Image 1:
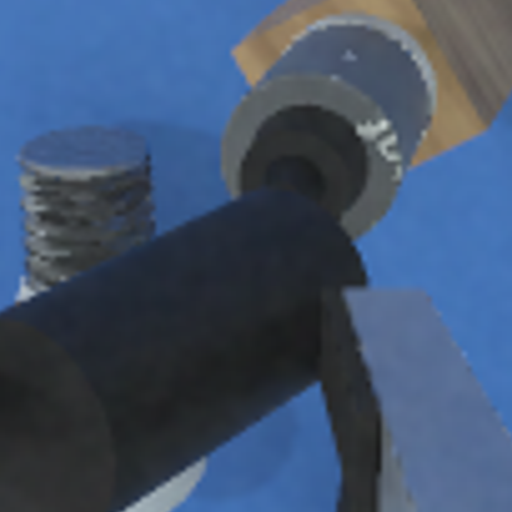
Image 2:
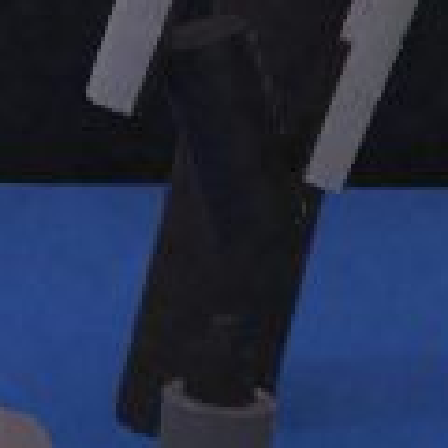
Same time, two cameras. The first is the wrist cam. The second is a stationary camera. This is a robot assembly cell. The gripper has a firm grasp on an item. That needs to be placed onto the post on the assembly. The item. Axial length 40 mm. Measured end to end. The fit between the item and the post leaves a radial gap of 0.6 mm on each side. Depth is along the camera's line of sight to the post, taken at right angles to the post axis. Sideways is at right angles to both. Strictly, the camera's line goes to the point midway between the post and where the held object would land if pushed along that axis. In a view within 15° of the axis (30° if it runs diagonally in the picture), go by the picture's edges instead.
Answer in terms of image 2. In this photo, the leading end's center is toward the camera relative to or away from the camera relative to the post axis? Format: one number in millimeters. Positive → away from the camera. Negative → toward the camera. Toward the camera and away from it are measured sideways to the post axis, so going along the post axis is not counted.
-0.4
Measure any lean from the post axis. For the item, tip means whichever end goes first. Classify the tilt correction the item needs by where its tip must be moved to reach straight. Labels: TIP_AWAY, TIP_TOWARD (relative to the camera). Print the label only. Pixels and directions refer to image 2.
TIP_TOWARD
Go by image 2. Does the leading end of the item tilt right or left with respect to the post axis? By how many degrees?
right, 21°
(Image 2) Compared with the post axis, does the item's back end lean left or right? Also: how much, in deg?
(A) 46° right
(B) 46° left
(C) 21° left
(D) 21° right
C
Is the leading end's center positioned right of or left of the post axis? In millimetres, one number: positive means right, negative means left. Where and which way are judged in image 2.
5.0
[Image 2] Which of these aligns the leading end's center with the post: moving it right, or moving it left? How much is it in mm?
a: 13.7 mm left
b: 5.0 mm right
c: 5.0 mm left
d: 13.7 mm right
c
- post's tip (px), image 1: [283, 201]
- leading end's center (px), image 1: [289, 281]
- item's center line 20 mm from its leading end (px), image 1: [170, 348]
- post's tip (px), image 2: [225, 317]
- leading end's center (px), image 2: [258, 221]
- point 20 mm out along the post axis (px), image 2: [232, 218]
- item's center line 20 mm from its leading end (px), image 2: [229, 127]
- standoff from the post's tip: 20.0 mm
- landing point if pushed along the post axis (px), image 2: [250, 321]
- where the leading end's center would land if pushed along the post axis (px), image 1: [324, 219]
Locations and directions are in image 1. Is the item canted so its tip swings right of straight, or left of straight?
Right
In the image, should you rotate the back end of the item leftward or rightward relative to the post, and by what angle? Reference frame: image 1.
Rightward, 18°
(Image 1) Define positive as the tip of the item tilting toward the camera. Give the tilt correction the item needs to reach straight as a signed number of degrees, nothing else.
-12
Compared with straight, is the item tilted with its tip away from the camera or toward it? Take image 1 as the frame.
It's tilted with its tip toward the camera.
